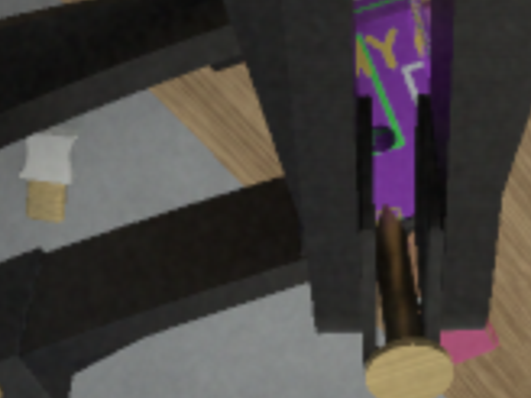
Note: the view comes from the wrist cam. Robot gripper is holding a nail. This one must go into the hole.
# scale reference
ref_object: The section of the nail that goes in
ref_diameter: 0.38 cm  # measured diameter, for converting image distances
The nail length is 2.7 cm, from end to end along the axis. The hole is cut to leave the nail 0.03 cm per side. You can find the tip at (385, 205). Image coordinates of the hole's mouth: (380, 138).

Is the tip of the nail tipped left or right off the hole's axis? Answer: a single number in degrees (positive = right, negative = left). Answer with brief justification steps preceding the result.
Tip at (385, 205)
20 mm back along its center line: (402, 327)
If it were straight, that would be at (394, 327)
The difference has a component of 8.6 px right
At about 10.06 px/mm, that's 8.6 / 10.06 = 0.9 mm
Its back end leans asin(0.9 / 20) = 3° that way, so its tip points left
Final answer: -3
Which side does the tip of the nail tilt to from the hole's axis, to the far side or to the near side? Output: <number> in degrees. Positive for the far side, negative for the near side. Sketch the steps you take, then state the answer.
If it were straight, the nail would be seen about 38° from end-on
It's seen about 38° from end-on
Its back end leans 38 - 38 = 0°
Final answer: 0
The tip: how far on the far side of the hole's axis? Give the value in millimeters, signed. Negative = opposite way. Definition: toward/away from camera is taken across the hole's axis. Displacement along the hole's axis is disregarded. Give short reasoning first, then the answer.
Tip at (385, 205), hole at (380, 138)
Gap along the axis ≈ 23.1 mm
Pushed straight in, it lands at (377, 100)
Its miss has a component of 38.6 px to the near side
Scale that way ≈ 6.23 px/mm
Offset = 38.6 / 6.23 = 6.2 mm
Final answer: -6.2
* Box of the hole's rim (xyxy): [363, 125, 396, 152]
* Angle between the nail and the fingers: 90 deg
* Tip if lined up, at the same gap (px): (387, 246)
